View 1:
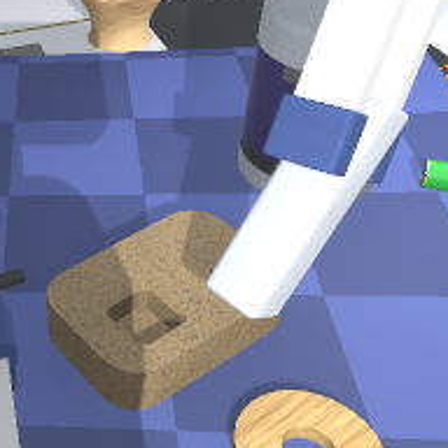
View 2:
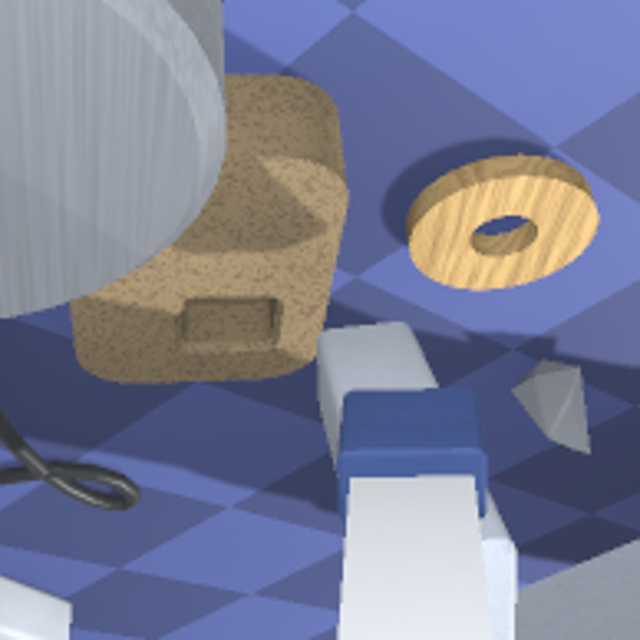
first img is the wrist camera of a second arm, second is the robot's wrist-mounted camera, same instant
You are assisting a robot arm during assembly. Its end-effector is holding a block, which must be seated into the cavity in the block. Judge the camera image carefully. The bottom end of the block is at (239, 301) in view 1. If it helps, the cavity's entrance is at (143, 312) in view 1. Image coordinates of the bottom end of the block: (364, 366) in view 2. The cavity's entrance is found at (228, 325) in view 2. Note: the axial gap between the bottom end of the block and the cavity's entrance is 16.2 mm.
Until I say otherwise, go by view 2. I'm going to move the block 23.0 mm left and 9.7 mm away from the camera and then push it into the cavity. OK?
Not yet. Tilt the block's rear end 4 degrees left and 34 degrees away from the camera, pivoting on its tip. Turn it 5 degrees clockwise, as seen from its rear end. Then make that move, and push it straight in.
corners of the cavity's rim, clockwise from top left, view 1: (102, 308), (145, 284), (185, 317), (141, 344)
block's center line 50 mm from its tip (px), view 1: (346, 135)
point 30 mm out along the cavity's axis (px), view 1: (150, 238)
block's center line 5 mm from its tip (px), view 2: (369, 381)
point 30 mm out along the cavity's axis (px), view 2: (233, 484)
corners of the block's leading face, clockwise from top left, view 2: (320, 332), (405, 323), (407, 400), (324, 409)
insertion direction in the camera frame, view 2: [-0.12, -0.76, 0.63]
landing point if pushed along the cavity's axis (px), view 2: (355, 285)
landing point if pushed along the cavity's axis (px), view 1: (231, 340)
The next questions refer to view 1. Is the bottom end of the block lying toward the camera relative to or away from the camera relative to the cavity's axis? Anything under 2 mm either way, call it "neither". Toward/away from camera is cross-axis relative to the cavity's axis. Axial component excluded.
toward
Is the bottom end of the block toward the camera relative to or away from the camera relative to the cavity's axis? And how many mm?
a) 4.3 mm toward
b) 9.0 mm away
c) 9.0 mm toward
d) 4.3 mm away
a
